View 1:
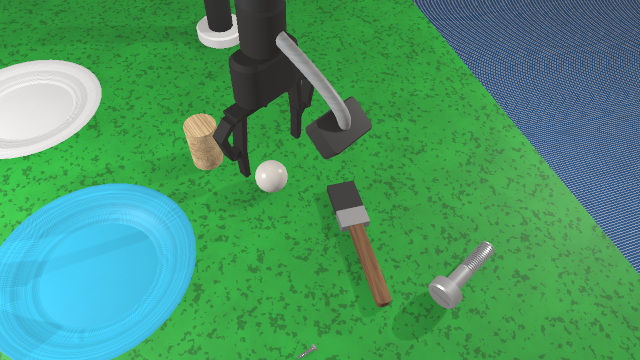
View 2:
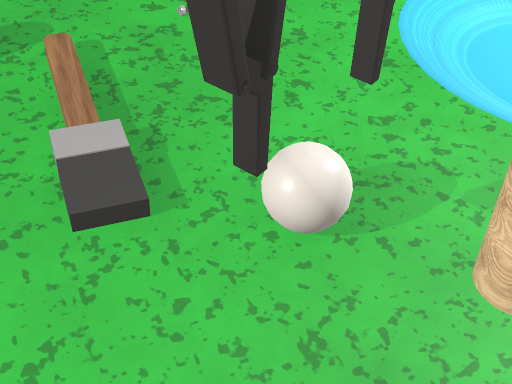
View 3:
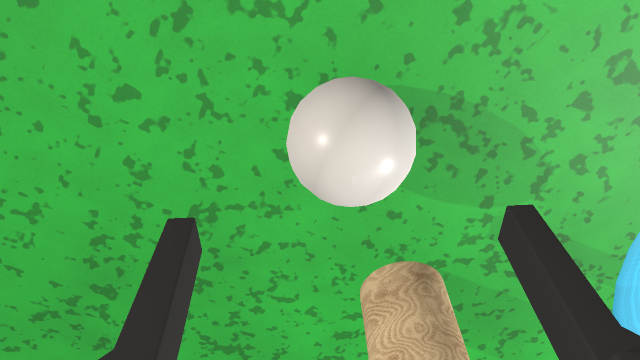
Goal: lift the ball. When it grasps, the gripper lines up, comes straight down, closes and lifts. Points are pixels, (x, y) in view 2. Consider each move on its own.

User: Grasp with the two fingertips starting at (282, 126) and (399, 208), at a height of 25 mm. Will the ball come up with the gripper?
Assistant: No

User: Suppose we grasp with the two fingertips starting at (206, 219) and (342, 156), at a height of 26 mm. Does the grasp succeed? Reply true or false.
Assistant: true

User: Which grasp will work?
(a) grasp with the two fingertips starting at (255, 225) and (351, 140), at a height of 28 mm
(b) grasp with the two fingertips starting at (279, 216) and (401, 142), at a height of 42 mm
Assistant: (a)
